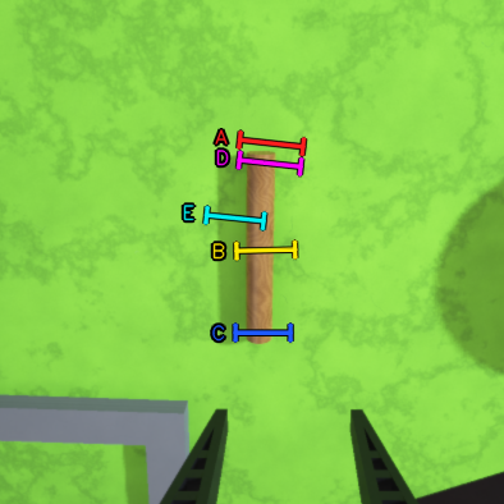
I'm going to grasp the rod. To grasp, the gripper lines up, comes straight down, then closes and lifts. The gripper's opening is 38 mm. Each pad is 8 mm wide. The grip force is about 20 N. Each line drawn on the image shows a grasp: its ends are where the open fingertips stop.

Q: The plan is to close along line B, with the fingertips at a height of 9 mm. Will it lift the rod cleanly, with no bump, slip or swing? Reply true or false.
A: true
